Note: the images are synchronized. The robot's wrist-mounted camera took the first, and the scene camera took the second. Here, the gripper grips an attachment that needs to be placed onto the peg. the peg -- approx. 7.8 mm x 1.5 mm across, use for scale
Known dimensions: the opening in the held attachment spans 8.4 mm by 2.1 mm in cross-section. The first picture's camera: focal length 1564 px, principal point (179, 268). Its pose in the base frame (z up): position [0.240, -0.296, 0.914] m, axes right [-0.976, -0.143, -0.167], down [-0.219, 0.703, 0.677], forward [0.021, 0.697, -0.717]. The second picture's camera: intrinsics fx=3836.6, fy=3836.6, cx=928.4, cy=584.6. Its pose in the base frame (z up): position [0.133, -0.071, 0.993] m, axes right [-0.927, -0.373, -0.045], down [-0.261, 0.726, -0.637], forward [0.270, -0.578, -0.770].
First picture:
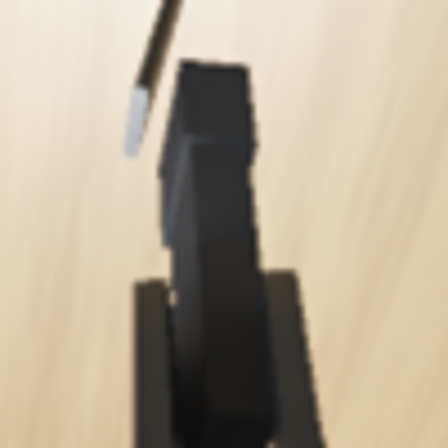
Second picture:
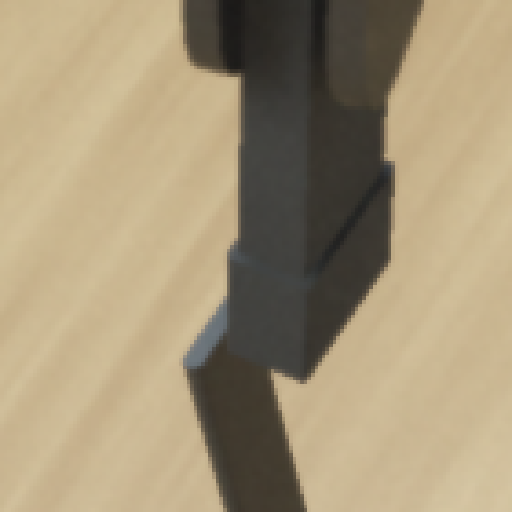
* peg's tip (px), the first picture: (135, 124)
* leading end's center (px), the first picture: (202, 117)
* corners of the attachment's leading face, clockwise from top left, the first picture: (178, 54), (250, 62), (224, 174), (156, 168)
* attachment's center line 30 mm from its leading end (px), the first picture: (223, 393)
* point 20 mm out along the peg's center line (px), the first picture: (85, 285)
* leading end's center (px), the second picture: (309, 306)
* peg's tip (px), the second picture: (216, 326)
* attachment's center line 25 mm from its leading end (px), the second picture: (316, 47)
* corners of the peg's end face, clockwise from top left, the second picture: (234, 284), (253, 289), (198, 369), (178, 364)
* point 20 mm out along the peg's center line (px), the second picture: (155, 103)
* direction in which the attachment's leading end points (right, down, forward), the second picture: [-0.15, 0.57, 0.81]
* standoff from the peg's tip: 1 mm
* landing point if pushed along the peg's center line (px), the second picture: (311, 315)
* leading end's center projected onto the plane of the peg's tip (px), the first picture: (204, 110)
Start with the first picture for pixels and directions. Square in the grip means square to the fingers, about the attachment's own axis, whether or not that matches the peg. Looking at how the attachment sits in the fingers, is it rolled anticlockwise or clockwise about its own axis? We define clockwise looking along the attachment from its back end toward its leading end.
clockwise
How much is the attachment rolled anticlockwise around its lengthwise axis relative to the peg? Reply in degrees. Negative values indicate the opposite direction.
-1
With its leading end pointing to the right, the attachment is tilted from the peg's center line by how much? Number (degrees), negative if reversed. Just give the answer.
-12
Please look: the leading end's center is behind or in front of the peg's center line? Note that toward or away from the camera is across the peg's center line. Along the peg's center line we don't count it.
in front
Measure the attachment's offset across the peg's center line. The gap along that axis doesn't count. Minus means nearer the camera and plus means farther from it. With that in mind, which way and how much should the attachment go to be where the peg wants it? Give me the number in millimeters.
+3 mm
